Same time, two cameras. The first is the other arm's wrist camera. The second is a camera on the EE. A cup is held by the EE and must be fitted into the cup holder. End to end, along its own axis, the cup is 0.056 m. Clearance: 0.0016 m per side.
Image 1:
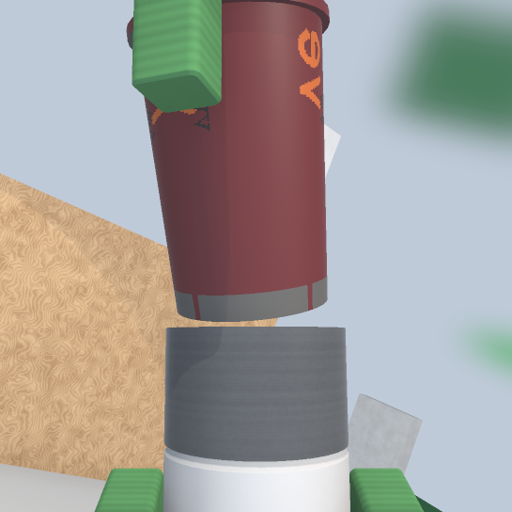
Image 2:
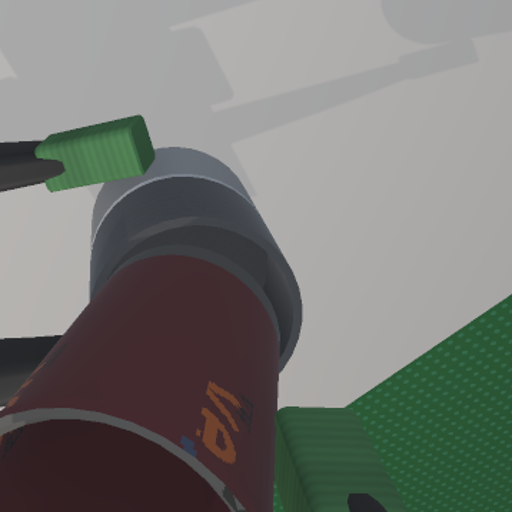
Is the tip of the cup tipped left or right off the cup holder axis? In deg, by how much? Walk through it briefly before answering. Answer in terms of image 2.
Tip at (185, 332)
30 mm back along its center line: (146, 434)
If it were straight, that would be at (209, 440)
The difference has a component of 59.7 px left
At about 7.32 px/mm, that's 59.7 / 7.32 = 8.2 mm
Its rear end leans asin(8.2 / 30) = 16° that way, so its tip points right
=> 16° right

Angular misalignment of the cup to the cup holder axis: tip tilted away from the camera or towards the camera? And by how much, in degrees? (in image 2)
4° away

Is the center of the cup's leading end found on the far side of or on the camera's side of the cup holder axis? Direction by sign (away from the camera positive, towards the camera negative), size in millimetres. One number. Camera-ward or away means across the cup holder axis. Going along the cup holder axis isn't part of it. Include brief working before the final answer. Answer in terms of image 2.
Image 2: tip at (185, 332), cup holder at (195, 317)
Image 1: tip at (251, 302), cup holder at (255, 328)
Let g be the gap along the axis, d the offset away from image 2's camera, and s the offset to the right in image 2
s ≈ -2.3 mm
In image 2 it looks 2.0 mm out along the axis: 0.47 g + 0.88 d + 0.01 s = 2.0
In image 1 it looks 5.4 mm out along the axis: 1.0 g - 0.02 s = 5.4
Solving: g = 5.4 mm, d = -0.6 mm
=> -0.6
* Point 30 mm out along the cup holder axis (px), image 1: (254, 193)
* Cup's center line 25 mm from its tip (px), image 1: (241, 184)
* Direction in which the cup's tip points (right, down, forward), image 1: [0.09, 0.99, 0.14]
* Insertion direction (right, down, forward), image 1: [0.00, 0.99, -0.13]
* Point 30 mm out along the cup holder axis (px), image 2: (220, 417)
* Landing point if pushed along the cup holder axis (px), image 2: (182, 317)
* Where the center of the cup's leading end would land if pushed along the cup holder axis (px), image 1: (252, 328)

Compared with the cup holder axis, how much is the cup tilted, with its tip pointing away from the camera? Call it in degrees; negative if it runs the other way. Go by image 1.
+16

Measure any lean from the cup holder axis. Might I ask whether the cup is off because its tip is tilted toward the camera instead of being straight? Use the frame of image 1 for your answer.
No
